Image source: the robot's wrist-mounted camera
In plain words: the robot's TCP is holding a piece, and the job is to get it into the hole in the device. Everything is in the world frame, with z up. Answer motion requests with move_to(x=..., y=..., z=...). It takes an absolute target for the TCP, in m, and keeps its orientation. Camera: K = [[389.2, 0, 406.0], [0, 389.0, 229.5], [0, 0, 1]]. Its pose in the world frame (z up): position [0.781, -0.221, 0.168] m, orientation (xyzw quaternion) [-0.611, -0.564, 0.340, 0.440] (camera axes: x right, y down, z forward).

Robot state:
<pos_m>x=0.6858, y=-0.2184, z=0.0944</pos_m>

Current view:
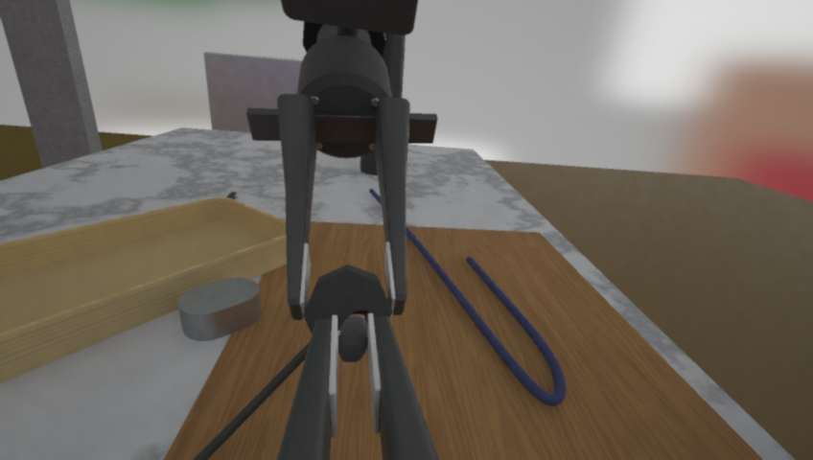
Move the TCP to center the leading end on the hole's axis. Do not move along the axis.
move_to(x=0.6857, y=-0.2168, z=0.0947)
